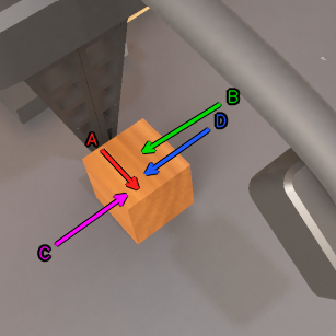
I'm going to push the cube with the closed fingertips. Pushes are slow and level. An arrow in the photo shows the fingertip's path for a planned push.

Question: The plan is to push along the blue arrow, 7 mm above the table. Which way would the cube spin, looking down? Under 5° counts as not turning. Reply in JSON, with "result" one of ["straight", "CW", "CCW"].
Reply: {"result": "CCW"}

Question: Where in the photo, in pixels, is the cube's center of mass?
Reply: (140, 181)

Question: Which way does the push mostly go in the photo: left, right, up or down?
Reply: left

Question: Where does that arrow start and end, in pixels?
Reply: From (208, 130) to (147, 173)
